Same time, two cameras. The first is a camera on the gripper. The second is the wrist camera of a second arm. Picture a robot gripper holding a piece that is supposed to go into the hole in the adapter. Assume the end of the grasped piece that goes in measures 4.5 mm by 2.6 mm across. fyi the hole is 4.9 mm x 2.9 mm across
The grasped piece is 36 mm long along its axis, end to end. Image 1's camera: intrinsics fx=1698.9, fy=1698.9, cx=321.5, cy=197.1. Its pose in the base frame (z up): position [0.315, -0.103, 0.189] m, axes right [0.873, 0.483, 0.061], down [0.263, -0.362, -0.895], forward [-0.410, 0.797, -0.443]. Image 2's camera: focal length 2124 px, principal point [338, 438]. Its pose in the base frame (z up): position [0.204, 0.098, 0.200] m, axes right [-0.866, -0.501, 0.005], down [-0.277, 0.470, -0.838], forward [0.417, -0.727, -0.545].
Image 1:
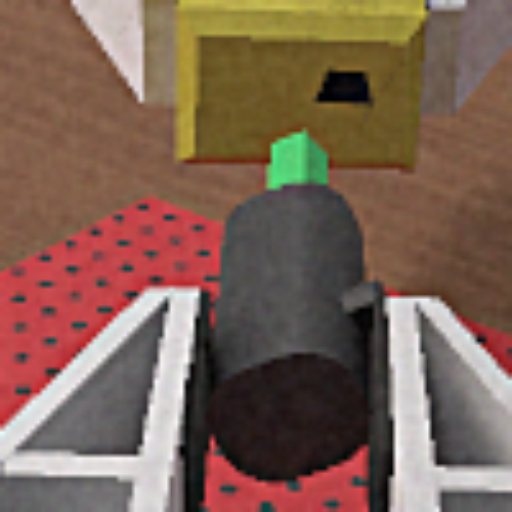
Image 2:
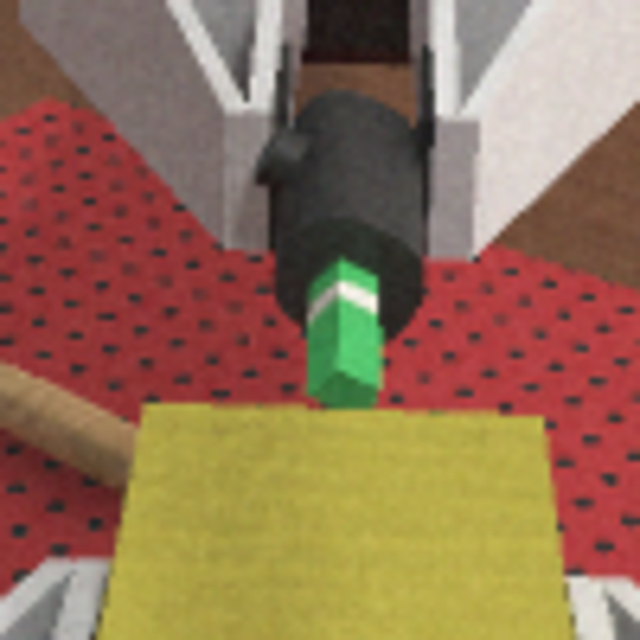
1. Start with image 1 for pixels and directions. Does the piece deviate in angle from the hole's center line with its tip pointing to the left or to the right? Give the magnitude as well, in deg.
Left, 1 deg
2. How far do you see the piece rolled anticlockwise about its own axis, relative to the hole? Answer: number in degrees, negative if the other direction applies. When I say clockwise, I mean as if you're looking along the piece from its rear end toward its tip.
+26
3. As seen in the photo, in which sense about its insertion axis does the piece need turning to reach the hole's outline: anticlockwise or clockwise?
clockwise
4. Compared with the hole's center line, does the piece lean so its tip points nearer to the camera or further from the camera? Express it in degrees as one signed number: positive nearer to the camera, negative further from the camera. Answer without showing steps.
-1
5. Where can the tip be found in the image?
[294, 149]
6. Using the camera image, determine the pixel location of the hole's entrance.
[345, 87]
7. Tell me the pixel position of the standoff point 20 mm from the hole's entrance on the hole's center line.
[347, 204]
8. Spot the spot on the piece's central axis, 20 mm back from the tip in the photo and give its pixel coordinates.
[292, 280]
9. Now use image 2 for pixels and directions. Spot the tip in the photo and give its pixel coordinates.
[348, 394]
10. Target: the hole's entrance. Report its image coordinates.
[271, 487]
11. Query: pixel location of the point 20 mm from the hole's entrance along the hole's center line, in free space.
[285, 324]
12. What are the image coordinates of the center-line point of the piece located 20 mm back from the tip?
[350, 246]
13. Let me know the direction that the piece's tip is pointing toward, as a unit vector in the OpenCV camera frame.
[-0.01, 0.52, -0.86]
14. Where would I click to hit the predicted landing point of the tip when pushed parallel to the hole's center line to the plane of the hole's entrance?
[345, 492]
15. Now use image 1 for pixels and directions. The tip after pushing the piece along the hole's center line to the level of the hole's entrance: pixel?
[296, 87]
